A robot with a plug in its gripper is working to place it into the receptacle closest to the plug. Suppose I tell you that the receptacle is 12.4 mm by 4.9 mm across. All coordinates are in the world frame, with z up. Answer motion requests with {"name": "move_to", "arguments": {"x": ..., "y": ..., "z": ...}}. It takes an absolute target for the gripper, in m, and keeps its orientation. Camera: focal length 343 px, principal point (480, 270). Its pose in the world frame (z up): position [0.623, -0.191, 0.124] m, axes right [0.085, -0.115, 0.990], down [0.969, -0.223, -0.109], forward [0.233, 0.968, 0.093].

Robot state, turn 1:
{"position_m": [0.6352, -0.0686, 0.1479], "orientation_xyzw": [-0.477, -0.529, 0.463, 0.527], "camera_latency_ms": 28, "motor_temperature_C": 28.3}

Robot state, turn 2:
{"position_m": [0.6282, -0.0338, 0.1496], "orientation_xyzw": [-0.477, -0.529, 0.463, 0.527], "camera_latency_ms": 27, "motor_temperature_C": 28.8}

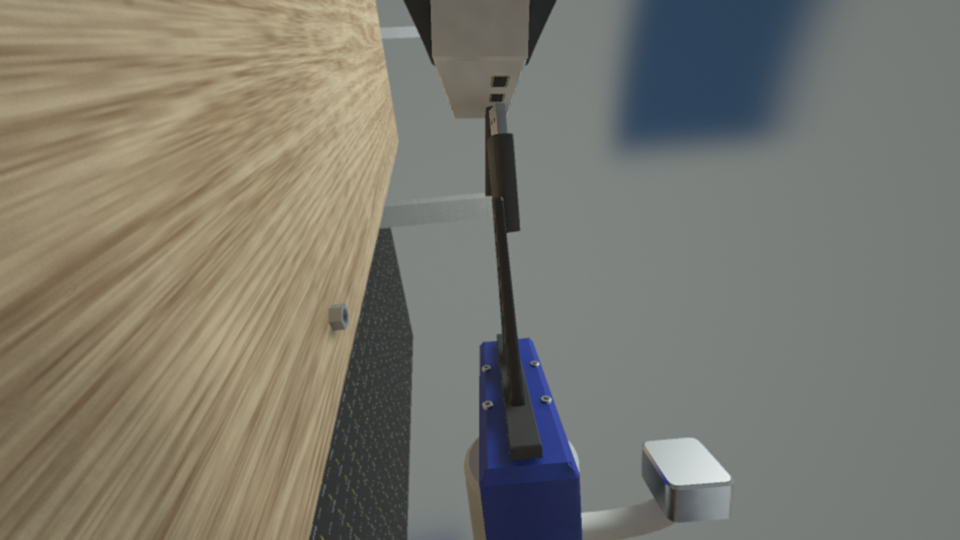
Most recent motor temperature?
28.8 C
